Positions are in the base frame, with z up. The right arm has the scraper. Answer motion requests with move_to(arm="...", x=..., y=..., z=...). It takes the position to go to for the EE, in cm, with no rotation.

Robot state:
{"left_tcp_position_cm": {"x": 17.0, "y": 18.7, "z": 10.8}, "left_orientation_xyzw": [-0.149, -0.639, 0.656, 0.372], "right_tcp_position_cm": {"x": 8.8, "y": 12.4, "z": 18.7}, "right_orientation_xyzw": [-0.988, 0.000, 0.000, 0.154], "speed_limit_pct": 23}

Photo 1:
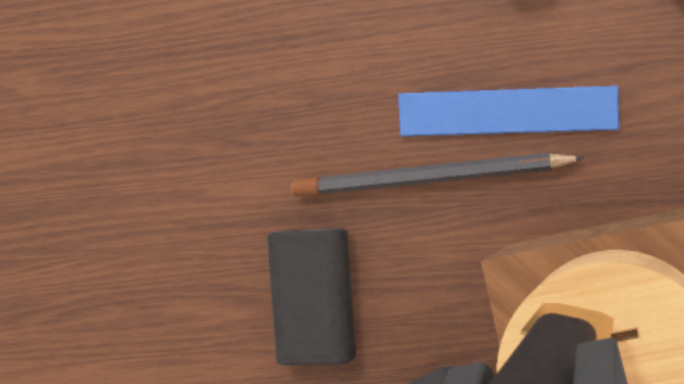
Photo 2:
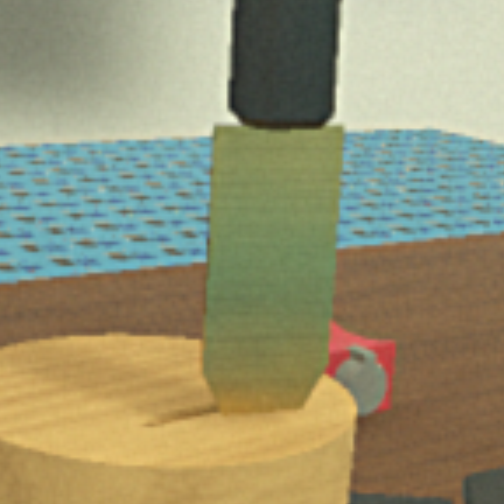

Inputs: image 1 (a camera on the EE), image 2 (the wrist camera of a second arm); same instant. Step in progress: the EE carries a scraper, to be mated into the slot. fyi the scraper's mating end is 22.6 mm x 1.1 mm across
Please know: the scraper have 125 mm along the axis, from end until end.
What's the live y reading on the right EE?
12.4
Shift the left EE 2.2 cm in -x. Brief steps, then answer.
Now at {"x": 17.0, "y": 18.7, "z": 10.8}
Move by {"x": -2.2, "y": 0.0, "z": 0.0}
x: 17.0 - 2.2 = 14.8
y: 18.7 + 0.0 = 18.7
z: 10.8 + 0.0 = 10.8
Final answer: move_to(arm="left", x=14.8, y=18.7, z=10.8)
